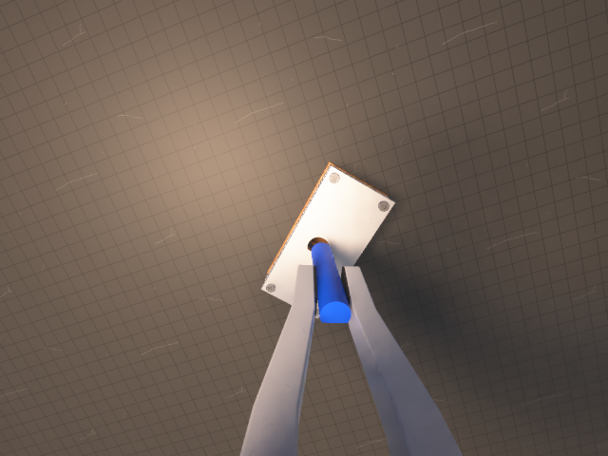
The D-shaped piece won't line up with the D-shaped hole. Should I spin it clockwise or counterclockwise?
Spin it 27° clockwise.
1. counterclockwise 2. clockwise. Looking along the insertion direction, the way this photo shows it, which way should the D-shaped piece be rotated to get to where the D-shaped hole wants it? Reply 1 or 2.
2
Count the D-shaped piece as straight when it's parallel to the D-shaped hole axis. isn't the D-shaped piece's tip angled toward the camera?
yes
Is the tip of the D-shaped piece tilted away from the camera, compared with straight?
No
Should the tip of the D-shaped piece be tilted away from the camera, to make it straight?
Yes
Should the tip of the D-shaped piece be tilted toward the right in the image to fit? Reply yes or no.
yes
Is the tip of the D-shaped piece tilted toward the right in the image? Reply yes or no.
no
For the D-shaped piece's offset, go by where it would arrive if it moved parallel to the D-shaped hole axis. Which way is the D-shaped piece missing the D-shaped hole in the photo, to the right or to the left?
It's missing it to the right.
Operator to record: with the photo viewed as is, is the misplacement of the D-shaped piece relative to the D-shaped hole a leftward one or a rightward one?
Rightward
